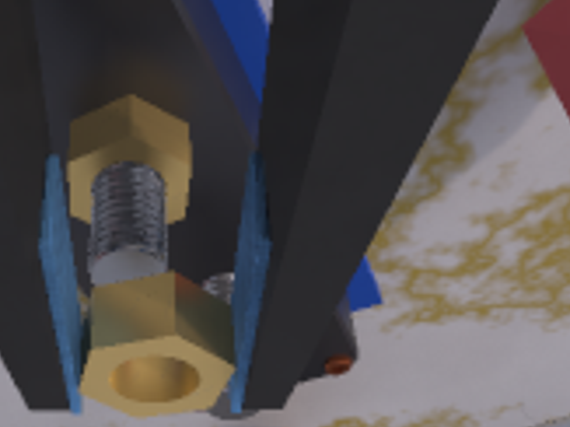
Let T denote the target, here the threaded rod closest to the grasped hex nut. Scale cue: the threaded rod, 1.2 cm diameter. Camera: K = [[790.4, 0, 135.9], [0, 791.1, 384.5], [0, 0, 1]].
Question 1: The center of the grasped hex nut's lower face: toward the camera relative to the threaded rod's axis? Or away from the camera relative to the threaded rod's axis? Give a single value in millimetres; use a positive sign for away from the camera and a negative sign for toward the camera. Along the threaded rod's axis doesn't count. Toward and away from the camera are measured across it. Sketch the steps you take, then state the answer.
Leading end at (154, 318), threaded rod at (128, 274)
Gap along the axis ≈ 9.9 mm
Pushed straight on, it lands at (153, 265)
Its miss has a component of 9.3 px toward the camera
Scale that way ≈ 4.51 px/mm
Offset = 9.3 / 4.51 = 2.1 mm
Answer: -2.1
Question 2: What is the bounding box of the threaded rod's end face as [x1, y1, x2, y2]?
[90, 248, 166, 299]
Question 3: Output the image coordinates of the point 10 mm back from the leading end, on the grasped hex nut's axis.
(154, 379)
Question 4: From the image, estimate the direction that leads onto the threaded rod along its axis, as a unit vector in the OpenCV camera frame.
[0.00, -0.84, 0.55]
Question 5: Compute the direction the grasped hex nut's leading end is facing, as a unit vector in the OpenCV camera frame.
[0.01, -0.86, 0.51]
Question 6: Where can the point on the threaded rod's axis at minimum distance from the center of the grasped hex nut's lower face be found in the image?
(128, 327)
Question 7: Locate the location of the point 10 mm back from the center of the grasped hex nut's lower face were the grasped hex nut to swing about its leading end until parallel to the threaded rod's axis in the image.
(155, 377)
